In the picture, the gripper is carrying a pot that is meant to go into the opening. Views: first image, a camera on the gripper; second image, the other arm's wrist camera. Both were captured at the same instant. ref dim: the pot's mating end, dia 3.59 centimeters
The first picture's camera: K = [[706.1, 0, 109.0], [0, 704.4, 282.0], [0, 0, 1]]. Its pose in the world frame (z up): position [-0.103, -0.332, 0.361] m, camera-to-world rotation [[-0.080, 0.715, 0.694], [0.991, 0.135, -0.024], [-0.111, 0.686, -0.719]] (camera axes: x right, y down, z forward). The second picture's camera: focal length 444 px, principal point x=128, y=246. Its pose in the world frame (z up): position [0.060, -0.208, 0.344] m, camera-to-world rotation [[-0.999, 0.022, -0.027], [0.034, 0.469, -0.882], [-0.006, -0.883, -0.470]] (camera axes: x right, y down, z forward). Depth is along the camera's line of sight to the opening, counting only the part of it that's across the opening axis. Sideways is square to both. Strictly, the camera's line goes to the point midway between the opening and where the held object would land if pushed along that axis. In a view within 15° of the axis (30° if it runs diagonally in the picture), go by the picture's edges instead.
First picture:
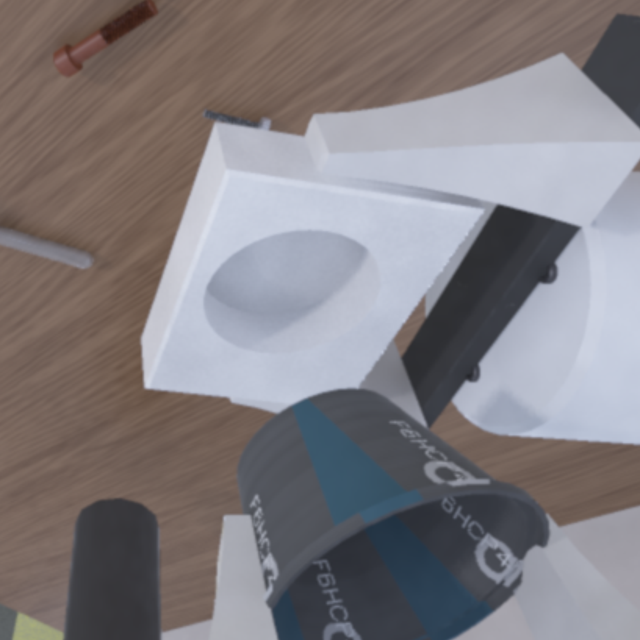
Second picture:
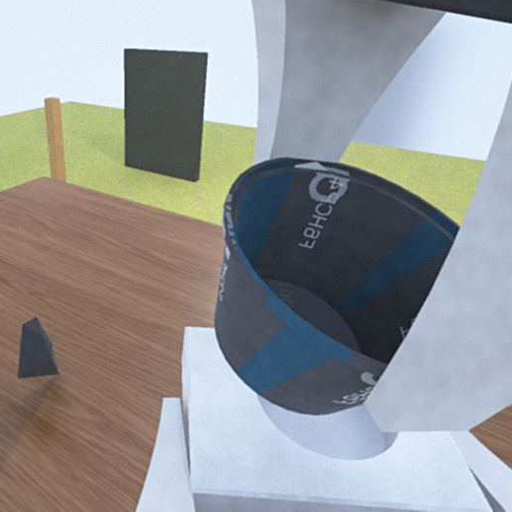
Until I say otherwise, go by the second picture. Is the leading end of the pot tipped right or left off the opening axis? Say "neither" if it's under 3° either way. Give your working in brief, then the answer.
Leading end at x=288, y=338
30 mm back along its center line: x=360, y=252
If it were straight, that would be at x=321, y=230
The difference has a component of 44.2 px right
At about 5.83 px/mm, that's 44.2 / 5.83 = 7.6 mm
Its tail end leans asin(7.6 / 30) = 15° that way, so its leading end points left
=> Left
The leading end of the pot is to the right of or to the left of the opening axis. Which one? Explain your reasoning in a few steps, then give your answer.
Leading end at x=288, y=338, opening at x=324, y=394
Gap along the axis ≈ 27.8 mm
Pushed straight in, it lands at x=267, y=411
Its miss has a component of 48.4 px left
Scale that way ≈ 4.07 px/mm
Offset = 48.4 / 4.07 = 11.9 mm
=> Left
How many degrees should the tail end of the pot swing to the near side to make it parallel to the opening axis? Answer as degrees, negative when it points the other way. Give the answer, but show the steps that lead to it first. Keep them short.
If it were straight, the pot would be seen about 46° from end-on
It's seen about 43° from end-on
Its tail end leans 46 - 43 = 3° to the near side, so its leading end points to the far side
=> -3
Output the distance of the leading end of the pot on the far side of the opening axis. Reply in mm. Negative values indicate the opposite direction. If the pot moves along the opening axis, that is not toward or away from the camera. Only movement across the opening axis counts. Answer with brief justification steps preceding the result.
The second picture: leading end at x=288, y=338, opening at x=324, y=394
The first picture: leading end at x=318, y=453, opening at x=291, y=296
Let g be the gap along the axis, d the offset away from the second picture's camera, and s the offset to the right in the second picture
s ≈ -11.9 mm
In the second picture it looks 7.9 mm out along the axis: 0.67 g + 0.74 d + 0.05 s = 7.9
In the first picture it looks 32.6 mm out along the axis: 0.74 g - 0.58 d - 0.35 s = 32.6
Solving: g = 27.7 mm, d = -13.6 mm
=> -13.6
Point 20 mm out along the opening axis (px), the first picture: x=311, y=369
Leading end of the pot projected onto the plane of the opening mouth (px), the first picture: x=291, y=350
